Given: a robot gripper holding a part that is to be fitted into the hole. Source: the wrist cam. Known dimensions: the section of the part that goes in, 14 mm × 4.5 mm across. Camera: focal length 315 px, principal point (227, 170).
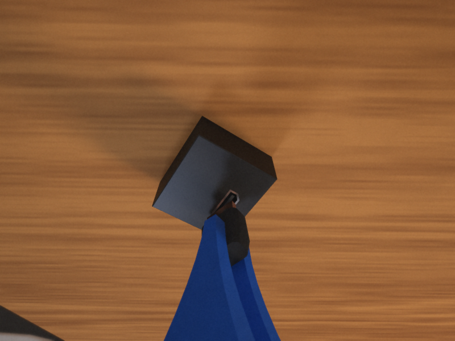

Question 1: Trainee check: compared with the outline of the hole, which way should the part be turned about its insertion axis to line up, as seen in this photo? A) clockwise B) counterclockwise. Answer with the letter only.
B
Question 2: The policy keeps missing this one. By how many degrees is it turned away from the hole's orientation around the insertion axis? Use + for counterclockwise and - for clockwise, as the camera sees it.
-19°
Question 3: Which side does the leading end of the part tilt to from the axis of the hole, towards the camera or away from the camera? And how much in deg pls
Away, 6 deg
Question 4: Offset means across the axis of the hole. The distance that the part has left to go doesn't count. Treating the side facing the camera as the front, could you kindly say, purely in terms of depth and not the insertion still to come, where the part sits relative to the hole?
Behind it
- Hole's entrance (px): (226, 205)
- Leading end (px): (222, 212)
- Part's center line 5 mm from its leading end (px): (222, 218)
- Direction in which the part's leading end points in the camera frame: [-0.06, -0.43, 0.90]
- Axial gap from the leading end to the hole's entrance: 1.0 mm
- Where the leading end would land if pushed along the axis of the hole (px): (222, 210)
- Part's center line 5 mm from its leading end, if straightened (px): (222, 219)
